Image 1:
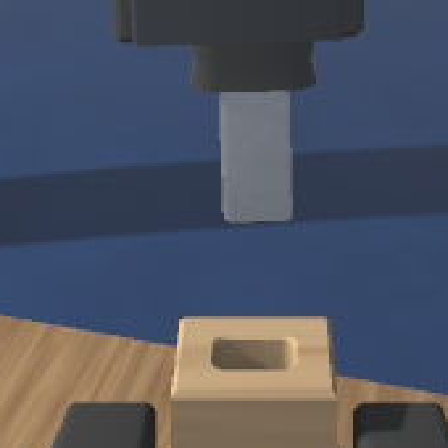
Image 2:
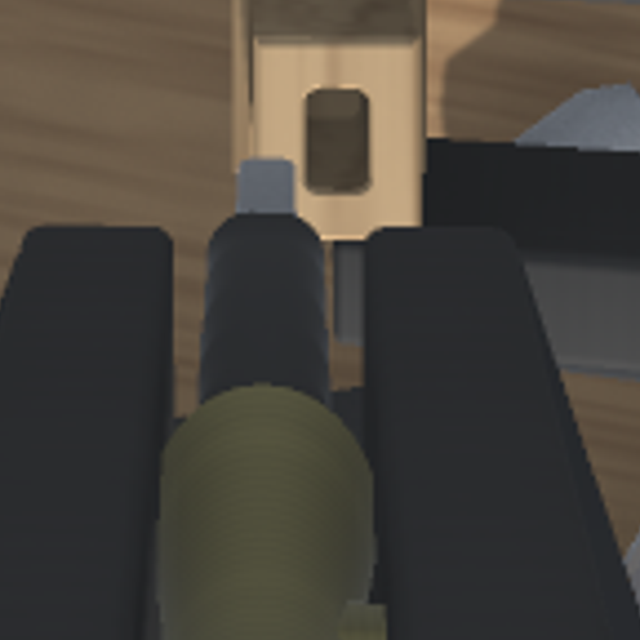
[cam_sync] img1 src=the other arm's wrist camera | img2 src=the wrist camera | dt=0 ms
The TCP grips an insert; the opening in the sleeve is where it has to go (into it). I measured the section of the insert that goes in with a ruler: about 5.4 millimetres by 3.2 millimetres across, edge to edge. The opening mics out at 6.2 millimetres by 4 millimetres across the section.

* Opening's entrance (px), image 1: (254, 352)
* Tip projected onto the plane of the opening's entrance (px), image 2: (267, 136)
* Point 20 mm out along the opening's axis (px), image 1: (254, 107)
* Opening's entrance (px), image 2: (337, 140)
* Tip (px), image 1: (258, 212)
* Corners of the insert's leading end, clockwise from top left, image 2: (238, 156), (295, 156), (296, 253), (238, 252)
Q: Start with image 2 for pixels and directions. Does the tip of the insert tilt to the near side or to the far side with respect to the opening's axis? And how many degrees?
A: Near side, 2°
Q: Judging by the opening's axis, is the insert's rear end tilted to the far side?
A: Yes
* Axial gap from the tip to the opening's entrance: 9 mm
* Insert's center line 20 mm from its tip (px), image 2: (264, 410)
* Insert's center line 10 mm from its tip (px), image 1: (254, 92)
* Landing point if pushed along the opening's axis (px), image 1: (258, 320)
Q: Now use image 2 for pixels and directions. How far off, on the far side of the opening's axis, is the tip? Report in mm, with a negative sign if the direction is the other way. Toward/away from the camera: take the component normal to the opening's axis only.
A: 0
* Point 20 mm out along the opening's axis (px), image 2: (351, 302)
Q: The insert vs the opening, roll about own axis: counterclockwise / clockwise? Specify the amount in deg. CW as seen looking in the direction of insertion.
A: 0°
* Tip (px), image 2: (267, 204)
